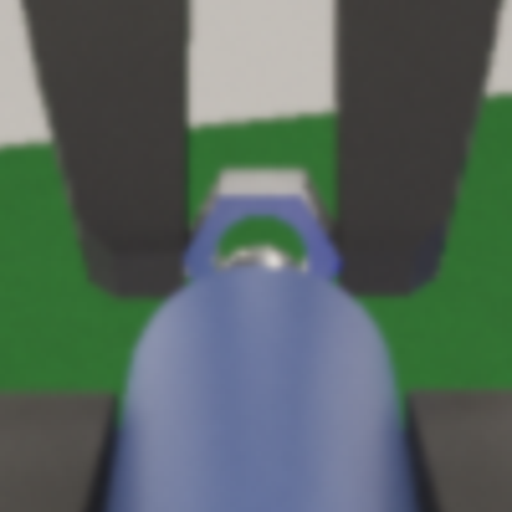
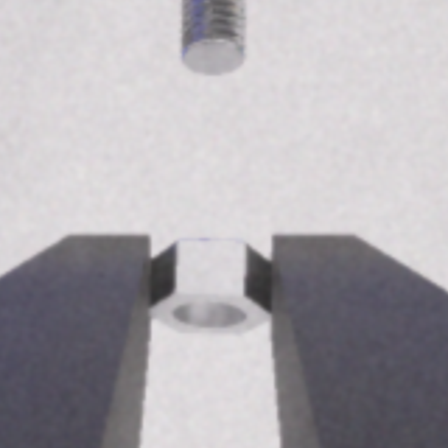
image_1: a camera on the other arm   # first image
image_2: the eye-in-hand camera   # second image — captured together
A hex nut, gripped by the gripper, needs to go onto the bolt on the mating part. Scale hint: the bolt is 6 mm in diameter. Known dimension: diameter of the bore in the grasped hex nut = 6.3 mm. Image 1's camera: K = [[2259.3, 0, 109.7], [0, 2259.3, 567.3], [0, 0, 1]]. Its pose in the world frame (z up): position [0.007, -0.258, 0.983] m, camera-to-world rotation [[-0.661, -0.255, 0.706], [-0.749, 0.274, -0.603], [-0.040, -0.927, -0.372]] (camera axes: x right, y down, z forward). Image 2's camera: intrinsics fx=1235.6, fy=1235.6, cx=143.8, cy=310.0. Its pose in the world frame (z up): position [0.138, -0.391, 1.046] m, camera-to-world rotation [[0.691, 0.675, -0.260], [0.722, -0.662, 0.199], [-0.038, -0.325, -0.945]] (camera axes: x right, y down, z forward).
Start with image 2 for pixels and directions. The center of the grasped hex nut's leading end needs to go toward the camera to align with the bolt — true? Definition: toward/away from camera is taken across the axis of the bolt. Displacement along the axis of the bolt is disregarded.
Yes
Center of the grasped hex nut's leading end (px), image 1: x=260, y=260
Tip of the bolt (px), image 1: x=260, y=295
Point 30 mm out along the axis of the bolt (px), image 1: x=260, y=180
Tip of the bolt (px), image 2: x=213, y=60
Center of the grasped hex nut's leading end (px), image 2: x=212, y=260
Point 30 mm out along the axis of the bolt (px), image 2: x=212, y=382
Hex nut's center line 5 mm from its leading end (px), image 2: x=209, y=314
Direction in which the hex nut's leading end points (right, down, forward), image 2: [0.06, -0.93, 0.35]
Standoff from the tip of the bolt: 18.2 mm
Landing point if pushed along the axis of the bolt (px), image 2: x=212, y=75
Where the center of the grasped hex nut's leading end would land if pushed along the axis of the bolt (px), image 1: x=261, y=339
